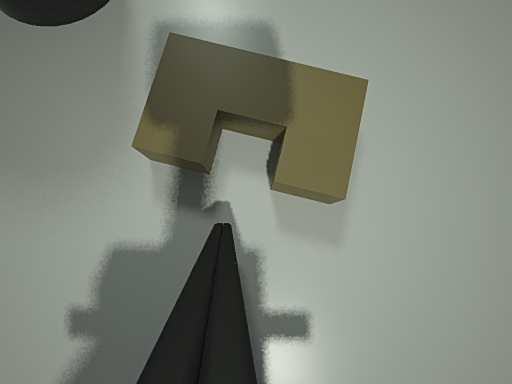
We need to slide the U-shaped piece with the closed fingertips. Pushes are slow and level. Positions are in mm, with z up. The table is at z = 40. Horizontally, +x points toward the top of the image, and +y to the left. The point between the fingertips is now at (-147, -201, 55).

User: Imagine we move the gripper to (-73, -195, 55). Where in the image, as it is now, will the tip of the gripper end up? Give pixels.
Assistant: (213, 54)

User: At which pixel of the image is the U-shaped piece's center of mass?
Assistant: (254, 117)

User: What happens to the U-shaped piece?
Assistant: It slides, and turns clockwise by about 30° (seen from above).

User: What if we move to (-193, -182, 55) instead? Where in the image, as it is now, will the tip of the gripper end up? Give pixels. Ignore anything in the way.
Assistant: (167, 361)
